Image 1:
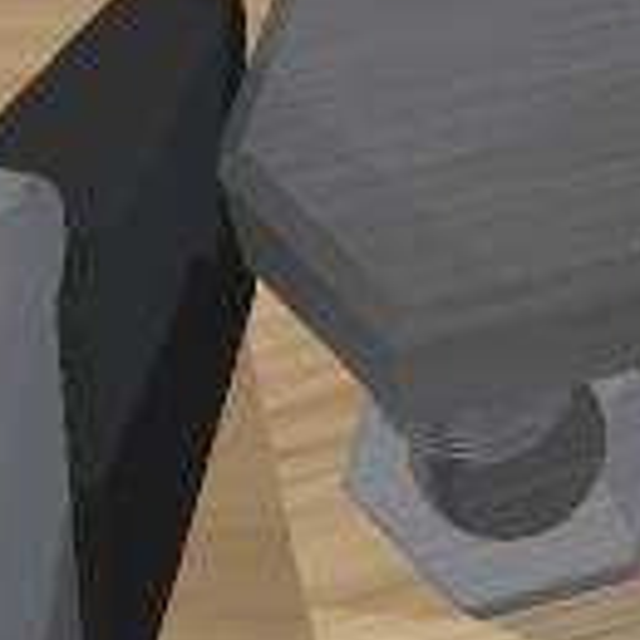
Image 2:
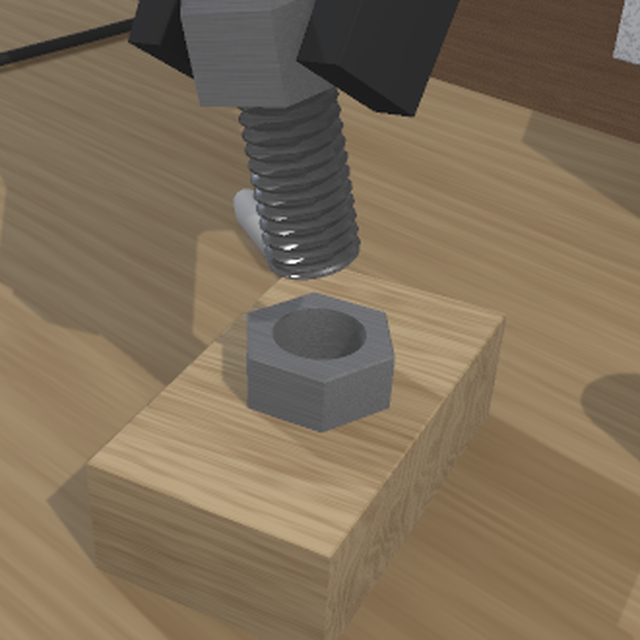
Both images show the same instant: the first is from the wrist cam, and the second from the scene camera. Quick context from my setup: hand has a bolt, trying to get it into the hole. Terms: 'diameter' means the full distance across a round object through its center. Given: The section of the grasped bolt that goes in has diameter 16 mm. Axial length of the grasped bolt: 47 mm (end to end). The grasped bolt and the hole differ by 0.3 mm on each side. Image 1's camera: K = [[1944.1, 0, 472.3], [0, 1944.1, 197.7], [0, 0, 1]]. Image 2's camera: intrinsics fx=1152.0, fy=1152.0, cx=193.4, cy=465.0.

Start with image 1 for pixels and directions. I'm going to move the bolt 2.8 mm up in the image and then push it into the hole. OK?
Not yet. That move goes the wrong way. Swing the bolt's rear end 9° left and 7° down in the image, pivoting on its tip. Shift the bolt 2.8 mm down in the image. Then guide it straight in.
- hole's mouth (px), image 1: [506, 439]
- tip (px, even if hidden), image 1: [472, 367]
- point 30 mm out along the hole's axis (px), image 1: [441, 368]
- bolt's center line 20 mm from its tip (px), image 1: [472, 272]
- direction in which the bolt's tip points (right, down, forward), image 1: [0.00, 0.39, 0.92]
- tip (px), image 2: [314, 257]
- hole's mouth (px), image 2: [319, 333]
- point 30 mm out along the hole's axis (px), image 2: [329, 175]
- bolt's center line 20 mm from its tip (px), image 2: [294, 144]
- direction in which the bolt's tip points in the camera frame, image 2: [0.21, 0.77, 0.60]
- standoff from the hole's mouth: 16.3 mm
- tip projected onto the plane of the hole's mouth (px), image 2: [309, 339]
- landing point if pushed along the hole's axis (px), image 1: [504, 406]
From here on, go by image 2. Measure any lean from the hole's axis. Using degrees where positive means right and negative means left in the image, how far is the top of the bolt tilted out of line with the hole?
-11°
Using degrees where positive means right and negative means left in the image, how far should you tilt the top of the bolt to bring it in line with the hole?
11°
